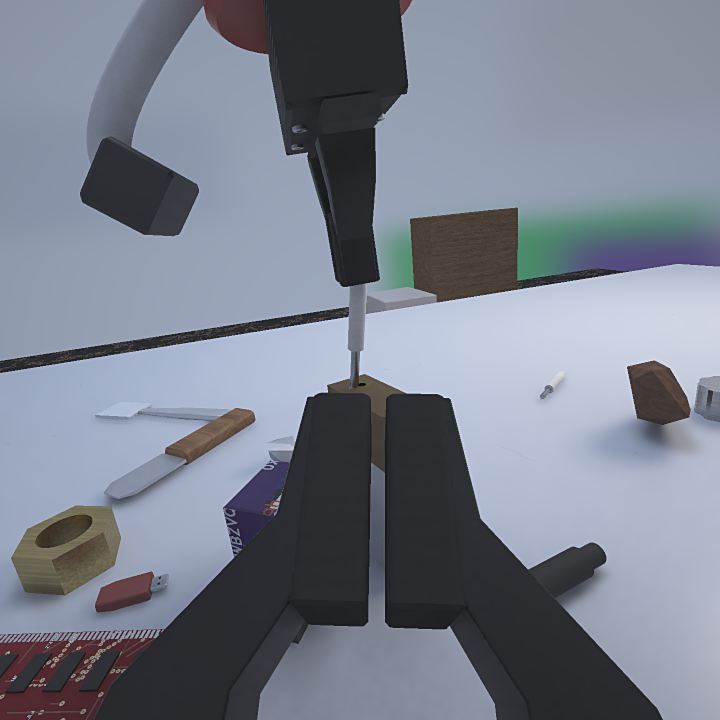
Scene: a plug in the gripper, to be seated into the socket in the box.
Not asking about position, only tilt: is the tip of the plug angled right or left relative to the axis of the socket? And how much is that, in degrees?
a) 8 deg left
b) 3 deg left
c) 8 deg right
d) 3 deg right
a
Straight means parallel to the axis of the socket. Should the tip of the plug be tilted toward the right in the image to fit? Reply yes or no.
yes
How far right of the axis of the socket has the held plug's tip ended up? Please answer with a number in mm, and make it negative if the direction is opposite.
-3.2
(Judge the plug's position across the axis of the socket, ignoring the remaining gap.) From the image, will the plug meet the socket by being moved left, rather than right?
No
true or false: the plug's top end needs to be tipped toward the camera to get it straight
false
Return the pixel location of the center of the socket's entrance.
[361, 384]
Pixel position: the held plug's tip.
[354, 386]
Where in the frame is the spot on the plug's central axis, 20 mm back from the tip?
[355, 344]
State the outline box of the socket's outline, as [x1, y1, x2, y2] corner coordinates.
[356, 382, 366, 386]
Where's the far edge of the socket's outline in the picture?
[361, 383]
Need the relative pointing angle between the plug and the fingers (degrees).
12
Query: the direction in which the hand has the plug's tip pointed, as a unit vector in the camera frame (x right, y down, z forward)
[-0.04, 0.93, 0.36]
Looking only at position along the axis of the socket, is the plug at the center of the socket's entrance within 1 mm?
yes
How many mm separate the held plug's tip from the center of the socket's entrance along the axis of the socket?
0.4 mm
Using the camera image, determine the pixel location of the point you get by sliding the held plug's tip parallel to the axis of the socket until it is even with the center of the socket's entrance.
[354, 386]
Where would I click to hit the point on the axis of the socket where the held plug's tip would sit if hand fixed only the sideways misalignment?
[361, 383]
